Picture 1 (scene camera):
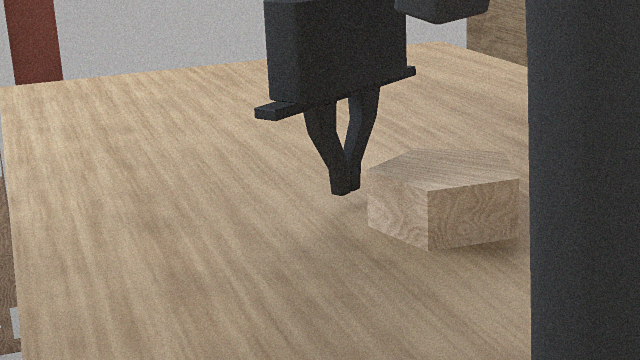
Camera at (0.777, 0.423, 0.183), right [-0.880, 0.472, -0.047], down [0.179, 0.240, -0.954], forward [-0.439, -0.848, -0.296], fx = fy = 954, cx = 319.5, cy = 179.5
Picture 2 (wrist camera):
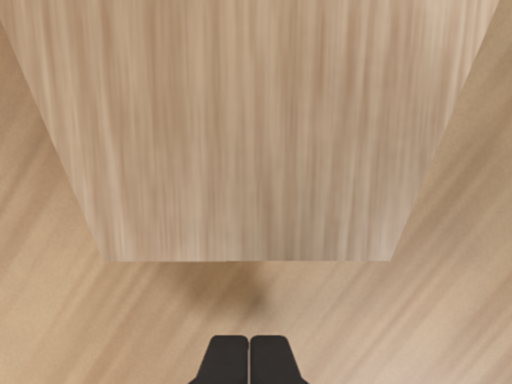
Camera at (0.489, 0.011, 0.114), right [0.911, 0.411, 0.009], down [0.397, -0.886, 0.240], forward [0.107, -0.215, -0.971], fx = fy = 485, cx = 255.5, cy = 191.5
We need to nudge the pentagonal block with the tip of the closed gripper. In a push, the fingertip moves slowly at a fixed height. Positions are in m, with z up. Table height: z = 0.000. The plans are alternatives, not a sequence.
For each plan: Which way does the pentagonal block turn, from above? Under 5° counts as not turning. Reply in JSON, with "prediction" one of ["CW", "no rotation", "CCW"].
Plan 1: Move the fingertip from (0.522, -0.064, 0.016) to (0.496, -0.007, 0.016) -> {"prediction": "no rotation"}
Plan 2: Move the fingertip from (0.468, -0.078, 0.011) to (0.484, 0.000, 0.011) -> {"prediction": "no rotation"}
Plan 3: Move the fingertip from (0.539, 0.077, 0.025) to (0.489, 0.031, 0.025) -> {"prediction": "CCW"}
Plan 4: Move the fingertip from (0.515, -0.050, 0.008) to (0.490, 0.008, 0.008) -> {"prediction": "no rotation"}
